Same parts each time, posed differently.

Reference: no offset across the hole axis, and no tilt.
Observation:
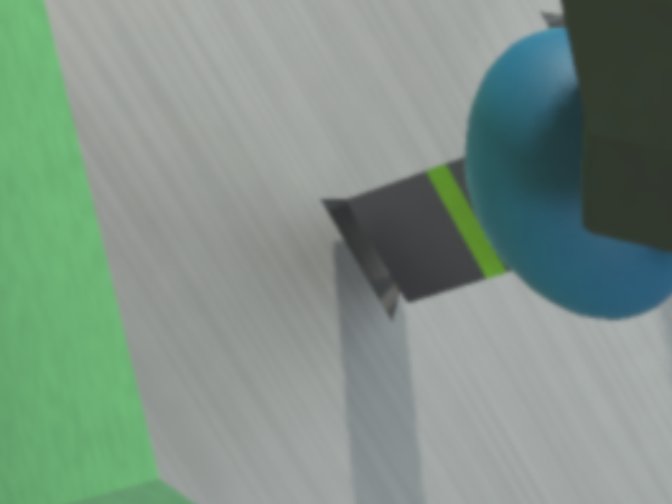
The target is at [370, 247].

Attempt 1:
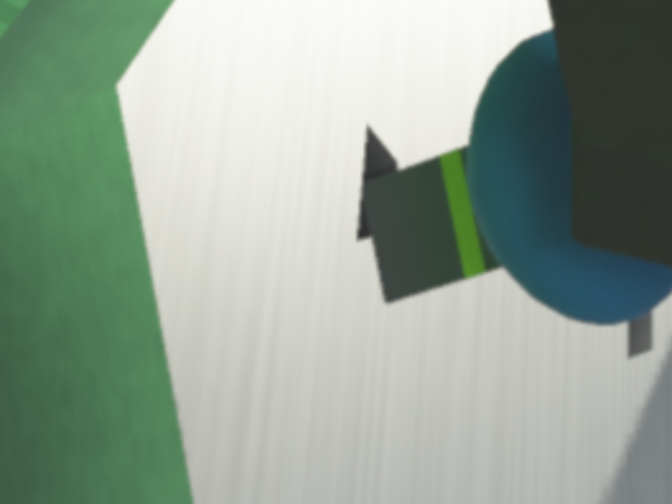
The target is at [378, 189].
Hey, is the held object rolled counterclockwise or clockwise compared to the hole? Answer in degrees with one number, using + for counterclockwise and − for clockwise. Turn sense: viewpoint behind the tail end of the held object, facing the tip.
22
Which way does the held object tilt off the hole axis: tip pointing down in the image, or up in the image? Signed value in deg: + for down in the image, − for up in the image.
0
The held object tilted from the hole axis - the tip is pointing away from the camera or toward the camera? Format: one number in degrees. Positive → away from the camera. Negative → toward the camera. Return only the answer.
0
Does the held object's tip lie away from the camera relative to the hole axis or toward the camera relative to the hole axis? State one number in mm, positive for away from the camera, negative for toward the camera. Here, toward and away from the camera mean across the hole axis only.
-14.6
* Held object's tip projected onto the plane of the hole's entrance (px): [289, 275]

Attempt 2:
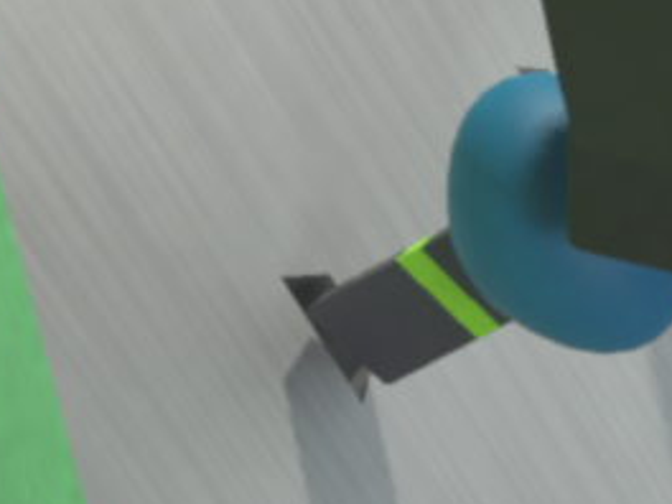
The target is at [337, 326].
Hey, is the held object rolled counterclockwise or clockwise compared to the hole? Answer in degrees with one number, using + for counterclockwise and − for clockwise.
23
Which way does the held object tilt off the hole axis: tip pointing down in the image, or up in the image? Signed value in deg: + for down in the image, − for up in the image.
7
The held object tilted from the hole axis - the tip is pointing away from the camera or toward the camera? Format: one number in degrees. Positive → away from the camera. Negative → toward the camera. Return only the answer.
-14
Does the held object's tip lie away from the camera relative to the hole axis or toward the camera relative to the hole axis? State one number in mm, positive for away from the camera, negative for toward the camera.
-1.4
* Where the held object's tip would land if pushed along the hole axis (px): [329, 340]

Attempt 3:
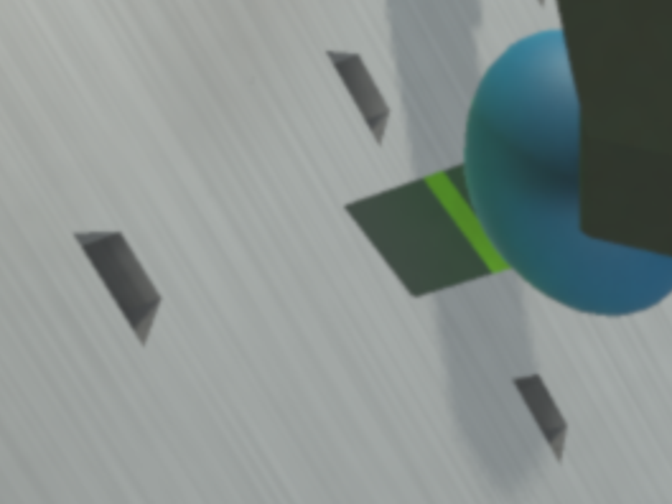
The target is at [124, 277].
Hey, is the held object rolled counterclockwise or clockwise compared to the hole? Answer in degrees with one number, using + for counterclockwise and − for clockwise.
10
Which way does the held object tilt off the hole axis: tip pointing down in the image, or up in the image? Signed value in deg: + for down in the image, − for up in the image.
0
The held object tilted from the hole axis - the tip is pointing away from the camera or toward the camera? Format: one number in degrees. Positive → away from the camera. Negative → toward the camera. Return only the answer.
0
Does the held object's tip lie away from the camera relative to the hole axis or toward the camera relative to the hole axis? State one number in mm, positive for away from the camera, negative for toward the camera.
1.2
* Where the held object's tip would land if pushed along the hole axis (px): [149, 318]

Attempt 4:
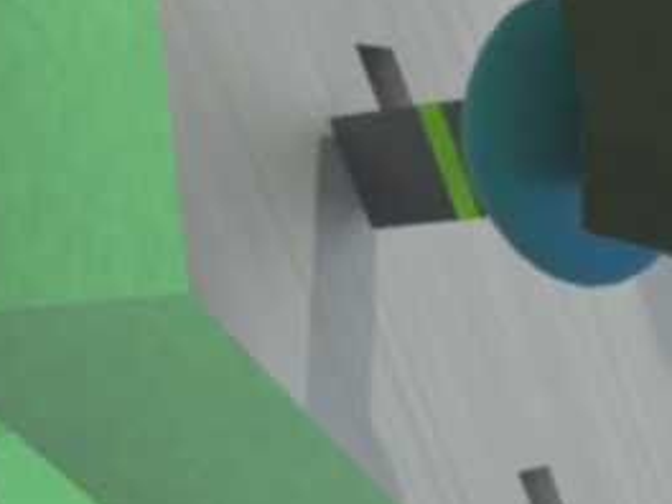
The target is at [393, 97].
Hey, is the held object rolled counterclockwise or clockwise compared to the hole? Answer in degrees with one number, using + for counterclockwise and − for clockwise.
0
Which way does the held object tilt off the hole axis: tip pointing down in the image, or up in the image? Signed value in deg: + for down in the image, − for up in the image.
0
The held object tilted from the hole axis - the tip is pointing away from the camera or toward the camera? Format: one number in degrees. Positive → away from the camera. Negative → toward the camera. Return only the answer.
0
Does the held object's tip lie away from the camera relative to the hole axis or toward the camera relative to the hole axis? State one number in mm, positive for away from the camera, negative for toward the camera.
-6.7
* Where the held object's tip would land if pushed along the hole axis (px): [353, 165]

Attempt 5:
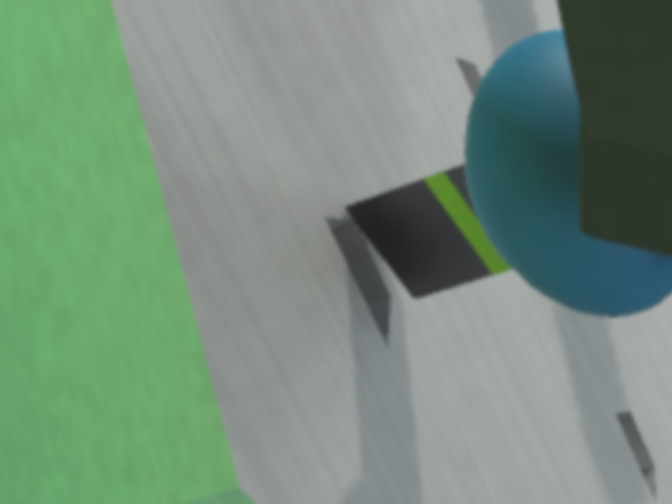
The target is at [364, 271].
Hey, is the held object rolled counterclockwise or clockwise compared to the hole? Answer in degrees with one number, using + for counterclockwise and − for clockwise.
9
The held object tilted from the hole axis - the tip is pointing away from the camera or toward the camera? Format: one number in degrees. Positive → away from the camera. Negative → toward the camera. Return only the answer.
17
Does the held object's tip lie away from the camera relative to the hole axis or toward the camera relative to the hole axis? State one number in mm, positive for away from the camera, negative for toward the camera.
3.1
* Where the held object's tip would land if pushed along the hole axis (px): [374, 246]

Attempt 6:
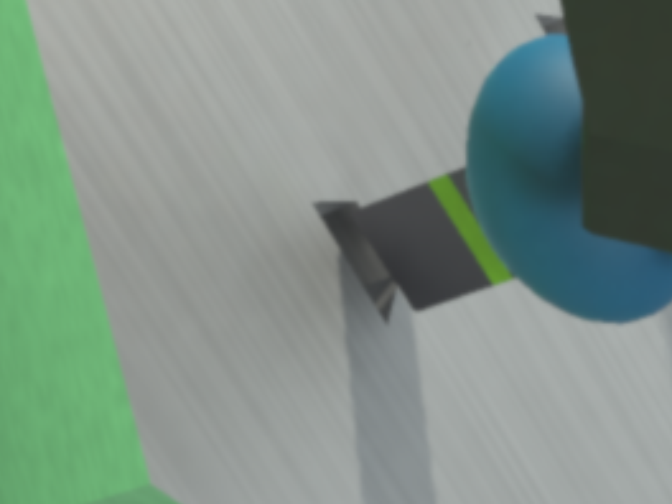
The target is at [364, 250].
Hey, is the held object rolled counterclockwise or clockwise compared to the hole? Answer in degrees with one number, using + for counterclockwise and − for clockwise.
3
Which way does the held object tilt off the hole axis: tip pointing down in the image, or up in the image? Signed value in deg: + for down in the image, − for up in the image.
0
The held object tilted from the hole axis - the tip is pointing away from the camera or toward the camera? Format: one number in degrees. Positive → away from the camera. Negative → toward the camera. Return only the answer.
0
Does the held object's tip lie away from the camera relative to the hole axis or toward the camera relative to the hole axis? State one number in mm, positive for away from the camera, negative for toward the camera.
1.2
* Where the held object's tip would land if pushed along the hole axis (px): [377, 257]

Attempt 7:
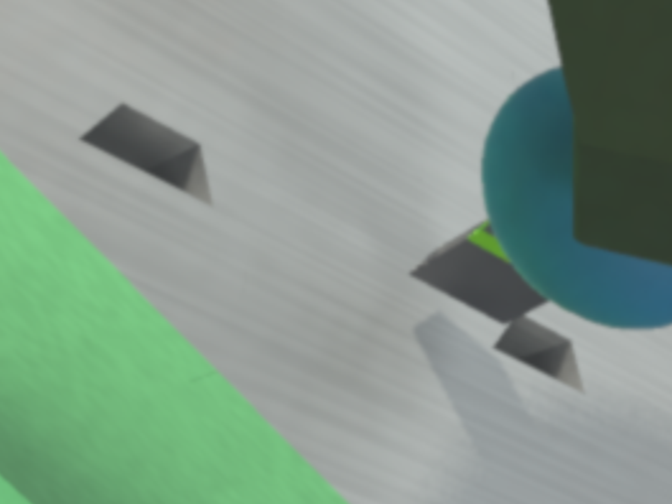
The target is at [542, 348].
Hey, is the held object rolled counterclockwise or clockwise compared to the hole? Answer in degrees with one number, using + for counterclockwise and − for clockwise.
-7
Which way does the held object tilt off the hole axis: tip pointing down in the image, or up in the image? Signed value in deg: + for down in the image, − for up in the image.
5
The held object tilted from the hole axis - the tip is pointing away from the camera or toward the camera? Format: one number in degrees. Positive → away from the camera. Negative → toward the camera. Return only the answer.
7
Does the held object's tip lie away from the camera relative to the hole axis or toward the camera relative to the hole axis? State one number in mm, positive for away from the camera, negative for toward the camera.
-11.7
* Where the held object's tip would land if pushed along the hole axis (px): [430, 295]
